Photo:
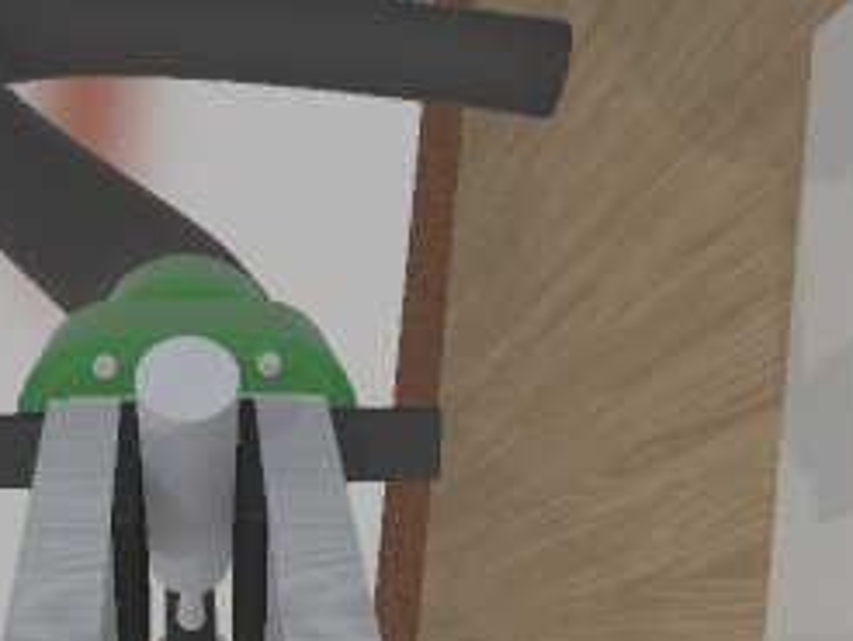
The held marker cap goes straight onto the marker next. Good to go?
Yes. It's lined up and straight, so slide it straight on.
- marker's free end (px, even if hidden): [190, 579]
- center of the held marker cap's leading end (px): [190, 558]
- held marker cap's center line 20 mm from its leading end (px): [188, 471]
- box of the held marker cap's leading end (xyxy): [149, 522, 231, 595]
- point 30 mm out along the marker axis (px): [188, 449]
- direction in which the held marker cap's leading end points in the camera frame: [-0.02, 0.55, 0.84]
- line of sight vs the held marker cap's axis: 27 deg
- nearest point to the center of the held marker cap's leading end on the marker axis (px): [190, 558]
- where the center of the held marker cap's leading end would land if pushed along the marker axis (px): [190, 579]
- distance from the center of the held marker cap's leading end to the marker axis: 0.0 mm
